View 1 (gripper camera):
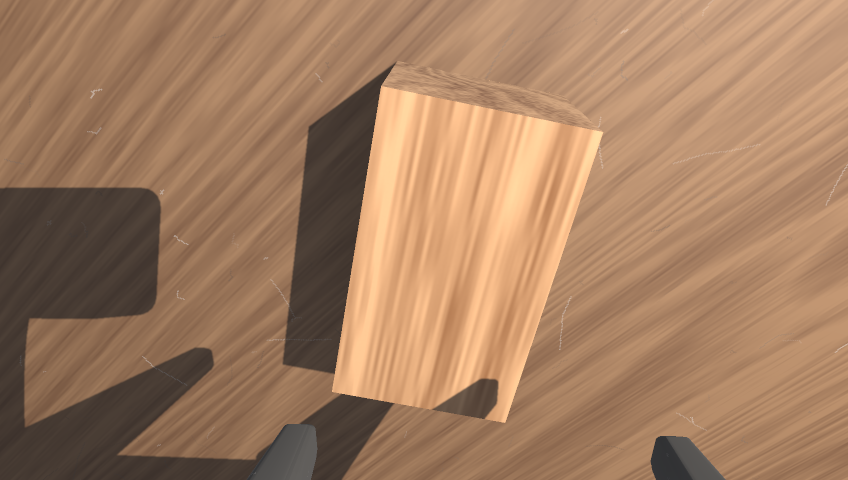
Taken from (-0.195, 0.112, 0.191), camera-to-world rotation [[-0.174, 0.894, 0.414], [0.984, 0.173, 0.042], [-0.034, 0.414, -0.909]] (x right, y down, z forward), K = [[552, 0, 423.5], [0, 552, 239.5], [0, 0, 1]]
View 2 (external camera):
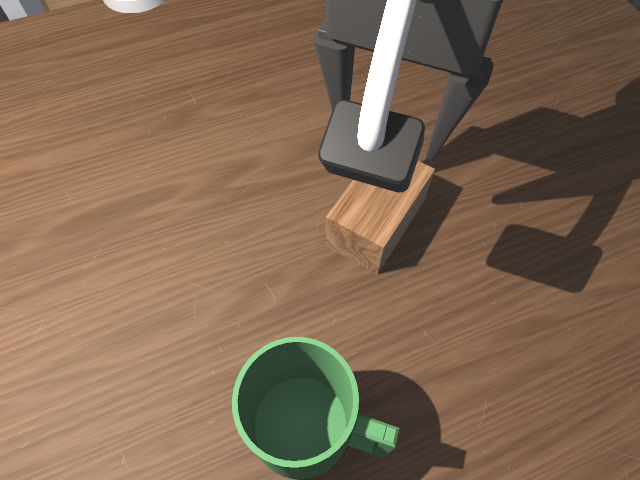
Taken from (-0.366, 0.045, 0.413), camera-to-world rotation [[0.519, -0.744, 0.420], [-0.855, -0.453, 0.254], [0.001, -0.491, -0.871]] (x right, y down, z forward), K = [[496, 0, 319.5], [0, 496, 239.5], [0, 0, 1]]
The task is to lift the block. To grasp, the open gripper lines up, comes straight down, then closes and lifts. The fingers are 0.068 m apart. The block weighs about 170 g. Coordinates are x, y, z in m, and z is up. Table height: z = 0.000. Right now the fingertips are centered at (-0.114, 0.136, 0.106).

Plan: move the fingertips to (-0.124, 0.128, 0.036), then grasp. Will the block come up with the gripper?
Yes.

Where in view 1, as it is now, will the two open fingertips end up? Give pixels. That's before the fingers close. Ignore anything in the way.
(342, 243) and (562, 248)

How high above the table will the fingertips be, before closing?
0.036 m

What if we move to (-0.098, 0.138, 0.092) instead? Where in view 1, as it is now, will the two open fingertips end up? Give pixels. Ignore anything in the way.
(331, 447) and (619, 457)

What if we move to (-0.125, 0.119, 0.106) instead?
(233, 379) and (586, 389)
